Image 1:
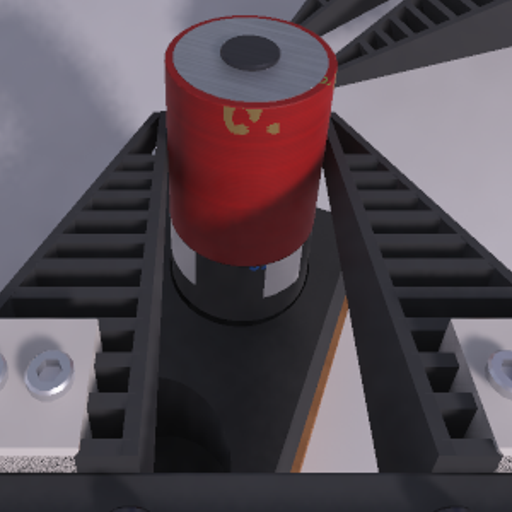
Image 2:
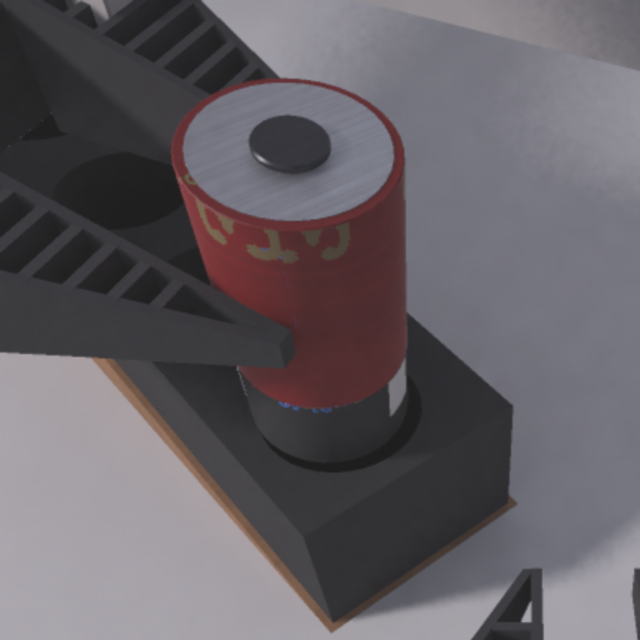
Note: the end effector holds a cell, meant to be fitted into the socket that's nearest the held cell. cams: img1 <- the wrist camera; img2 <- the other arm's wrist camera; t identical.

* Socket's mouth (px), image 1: [238, 260]
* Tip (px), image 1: [238, 263]
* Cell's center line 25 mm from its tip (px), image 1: [242, 190]
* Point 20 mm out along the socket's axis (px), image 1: [236, 212]
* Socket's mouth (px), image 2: [340, 408]
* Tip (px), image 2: [330, 398]
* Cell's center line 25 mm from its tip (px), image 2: [317, 318]
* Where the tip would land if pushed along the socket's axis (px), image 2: [332, 405]
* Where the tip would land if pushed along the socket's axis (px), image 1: [239, 268]

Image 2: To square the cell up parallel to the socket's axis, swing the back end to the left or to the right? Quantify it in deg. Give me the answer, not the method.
2° left

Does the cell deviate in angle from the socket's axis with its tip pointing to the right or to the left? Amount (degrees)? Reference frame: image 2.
2° left

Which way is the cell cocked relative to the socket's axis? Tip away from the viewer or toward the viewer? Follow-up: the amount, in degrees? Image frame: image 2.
8° away

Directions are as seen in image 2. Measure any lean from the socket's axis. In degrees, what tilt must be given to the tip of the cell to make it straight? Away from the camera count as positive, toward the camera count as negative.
-8°

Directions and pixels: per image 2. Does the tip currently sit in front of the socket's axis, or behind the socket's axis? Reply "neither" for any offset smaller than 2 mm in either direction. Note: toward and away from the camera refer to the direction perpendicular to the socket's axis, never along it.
neither

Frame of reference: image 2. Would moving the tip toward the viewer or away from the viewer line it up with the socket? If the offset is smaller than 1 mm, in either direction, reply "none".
Toward
